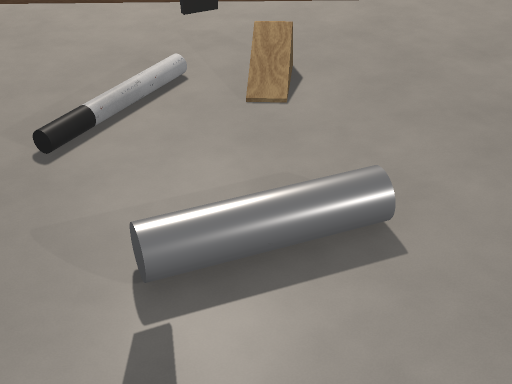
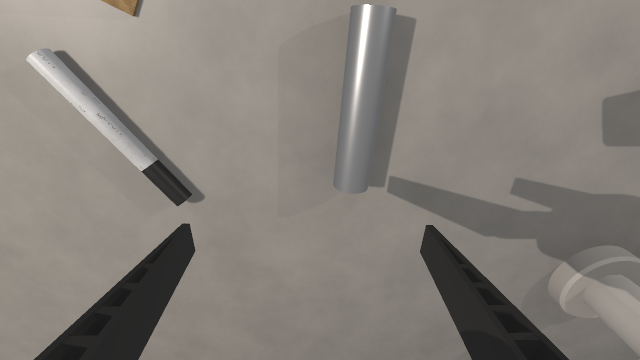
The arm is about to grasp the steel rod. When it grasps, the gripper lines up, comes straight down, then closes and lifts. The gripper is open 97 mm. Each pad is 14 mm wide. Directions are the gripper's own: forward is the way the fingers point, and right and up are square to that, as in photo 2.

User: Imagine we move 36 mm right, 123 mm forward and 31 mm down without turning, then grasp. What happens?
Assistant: It swings in the fingers, since they grip too far from its center of mass.

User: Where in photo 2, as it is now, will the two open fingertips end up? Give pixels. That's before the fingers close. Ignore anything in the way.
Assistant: (295, 178) and (406, 179)
